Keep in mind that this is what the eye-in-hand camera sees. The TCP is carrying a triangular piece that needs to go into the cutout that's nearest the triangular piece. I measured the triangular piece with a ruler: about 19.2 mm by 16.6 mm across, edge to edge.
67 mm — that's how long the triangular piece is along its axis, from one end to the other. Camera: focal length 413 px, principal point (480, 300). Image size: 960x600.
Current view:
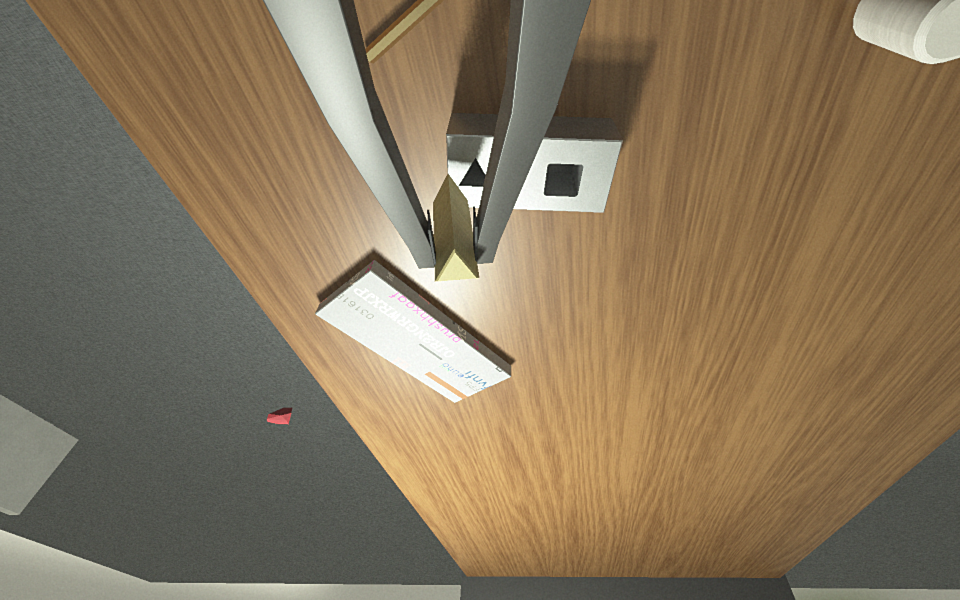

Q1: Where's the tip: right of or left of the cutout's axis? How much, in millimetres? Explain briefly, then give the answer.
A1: Tip at (449, 191), cutout at (475, 177)
Gap along the axis ≈ 12.2 mm
Pushed straight in, it lands at (451, 180)
Its miss has a component of 23.0 px left
Scale that way ≈ 1.81 px/mm
Offset = 23.0 / 1.81 = 12.7 mm
=> Left, 12.7 mm
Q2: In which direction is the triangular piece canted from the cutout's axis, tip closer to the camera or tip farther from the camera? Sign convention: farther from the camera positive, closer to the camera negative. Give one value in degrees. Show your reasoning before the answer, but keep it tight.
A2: If it were straight, the triangular piece would be seen about 30° from end-on
It's seen about 29° from end-on
Its back end leans 30 - 29 = 1° closer to the camera, so its tip points farther from the camera
=> 1
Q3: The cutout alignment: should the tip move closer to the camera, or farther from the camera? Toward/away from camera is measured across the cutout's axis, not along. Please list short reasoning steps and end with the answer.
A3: Tip at (449, 191), cutout at (475, 177)
Gap along the axis ≈ 12.2 mm
Pushed straight in, it lands at (451, 180)
Its miss has a component of 7.0 px farther from the camera
Scale that way ≈ 1.66 px/mm
Offset = 7.0 / 1.66 = 4.2 mm
=> Closer
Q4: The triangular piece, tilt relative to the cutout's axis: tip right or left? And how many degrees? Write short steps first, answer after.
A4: Tip at (449, 191)
50 mm back along its center line: (454, 246)
If it were straight, that would be at (438, 247)
The difference has a component of 15.3 px right
At about 2.25 px/mm, that's 15.3 / 2.25 = 6.8 mm
Its back end leans asin(6.8 / 50) = 8° that way, so its tip points left
=> Left, 8°
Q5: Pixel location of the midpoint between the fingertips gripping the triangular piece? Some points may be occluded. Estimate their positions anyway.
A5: (455, 256)
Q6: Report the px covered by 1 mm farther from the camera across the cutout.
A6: 1.7
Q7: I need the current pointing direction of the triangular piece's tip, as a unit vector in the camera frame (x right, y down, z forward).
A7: [-0.10, -0.68, 0.72]
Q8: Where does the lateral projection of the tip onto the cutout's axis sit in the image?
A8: (474, 188)
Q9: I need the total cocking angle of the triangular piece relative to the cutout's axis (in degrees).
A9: 8°
